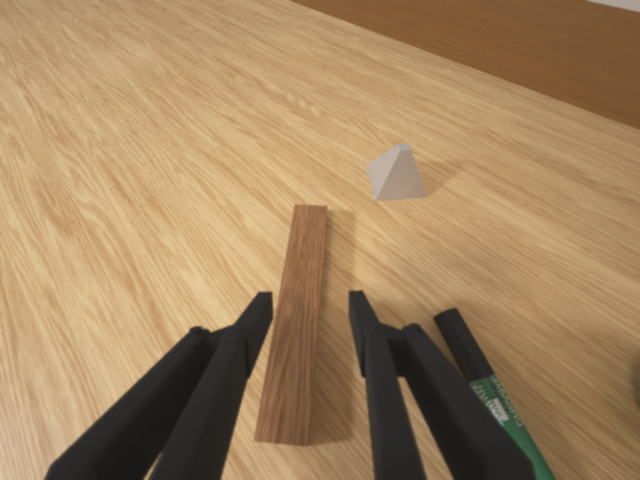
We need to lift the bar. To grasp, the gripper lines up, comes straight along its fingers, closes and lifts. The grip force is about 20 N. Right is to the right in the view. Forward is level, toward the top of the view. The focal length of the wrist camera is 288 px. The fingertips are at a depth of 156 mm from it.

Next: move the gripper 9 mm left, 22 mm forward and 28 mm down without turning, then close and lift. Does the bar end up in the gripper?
Yes.
